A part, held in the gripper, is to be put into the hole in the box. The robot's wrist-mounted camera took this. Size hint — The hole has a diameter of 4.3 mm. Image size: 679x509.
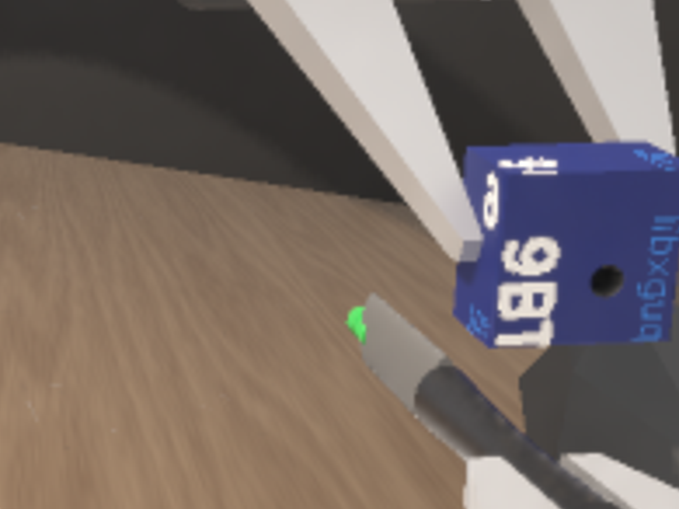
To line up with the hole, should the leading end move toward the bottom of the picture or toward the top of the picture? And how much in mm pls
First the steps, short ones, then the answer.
Leading end at [361, 320], hole at [606, 281]
Gap along the axis ≈ 0.3 mm
Pushed straight in, it lands at [360, 319]
Its miss has a component of 38.6 px toward the bottom of the picture
Scale that way ≈ 6.93 px/mm
Offset = 38.6 / 6.93 = 5.6 mm
Final answer: 5.6 mm up
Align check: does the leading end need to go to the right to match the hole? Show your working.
Leading end at [361, 320], hole at [606, 281]
Gap along the axis ≈ 0.3 mm
Pushed straight in, it lands at [360, 319]
Its miss has a component of 241.5 px to the left
Scale that way ≈ 7.16 px/mm
Offset = 241.5 / 7.16 = 33.7 mm
Final answer: yes
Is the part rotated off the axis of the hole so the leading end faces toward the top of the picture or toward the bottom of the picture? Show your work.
Leading end at [361, 320]
50 mm back along its center line: [477, 431]
If it were straight, that would be at [478, 456]
The difference has a component of 24.8 px toward the top of the picture
At about 8.42 px/mm, that's 24.8 / 8.42 = 2.9 mm
Its back end leans asin(2.9 / 50) = 3° that way, so its leading end points toward the bottom of the picture
Final answer: down
